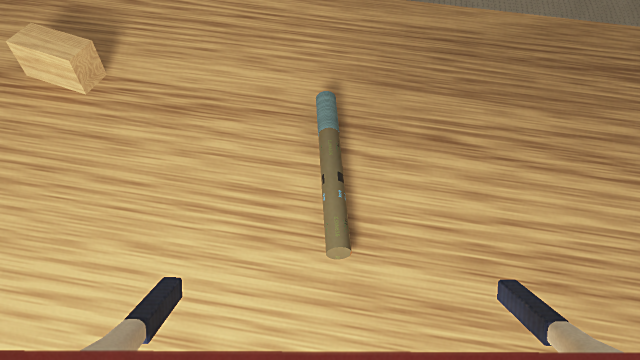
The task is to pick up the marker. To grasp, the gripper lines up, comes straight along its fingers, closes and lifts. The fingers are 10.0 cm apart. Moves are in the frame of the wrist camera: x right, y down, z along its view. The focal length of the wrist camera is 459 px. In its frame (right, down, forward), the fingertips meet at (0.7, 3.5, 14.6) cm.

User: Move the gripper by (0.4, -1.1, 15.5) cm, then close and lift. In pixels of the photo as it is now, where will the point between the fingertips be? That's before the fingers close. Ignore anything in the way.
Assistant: (335, 216)

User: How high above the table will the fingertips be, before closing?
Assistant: 0.9 cm

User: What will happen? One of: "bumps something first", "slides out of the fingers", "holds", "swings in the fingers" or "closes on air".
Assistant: holds
